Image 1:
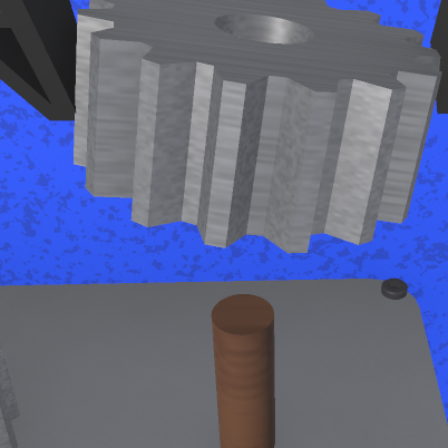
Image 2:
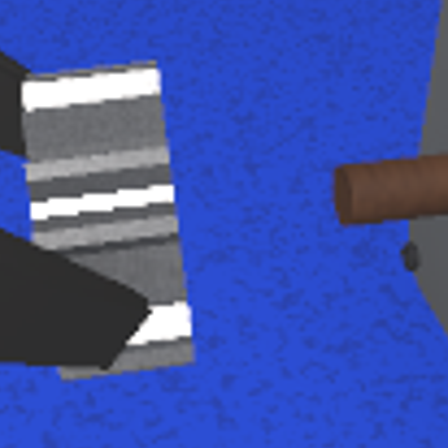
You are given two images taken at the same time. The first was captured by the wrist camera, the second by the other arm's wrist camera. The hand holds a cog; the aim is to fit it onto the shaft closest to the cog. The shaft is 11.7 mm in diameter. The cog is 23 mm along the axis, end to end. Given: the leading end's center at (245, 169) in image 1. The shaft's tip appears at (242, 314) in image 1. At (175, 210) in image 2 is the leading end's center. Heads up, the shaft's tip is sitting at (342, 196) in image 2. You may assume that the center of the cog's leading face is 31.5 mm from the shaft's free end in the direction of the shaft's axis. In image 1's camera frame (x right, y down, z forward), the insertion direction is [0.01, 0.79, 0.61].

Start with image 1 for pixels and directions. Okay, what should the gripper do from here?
Tilt the cog's rear end 9° to the left and 7° nearer to the camera, pivoting on its leading end. Move the cog 1.4 mm to the left. Then slide it straight on.
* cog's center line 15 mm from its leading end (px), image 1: (257, 80)
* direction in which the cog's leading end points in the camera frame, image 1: [-0.13, 0.86, 0.49]
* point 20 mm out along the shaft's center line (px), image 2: (238, 208)
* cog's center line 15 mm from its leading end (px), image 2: (91, 221)
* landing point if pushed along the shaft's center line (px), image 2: (339, 191)
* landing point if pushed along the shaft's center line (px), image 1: (250, 314)
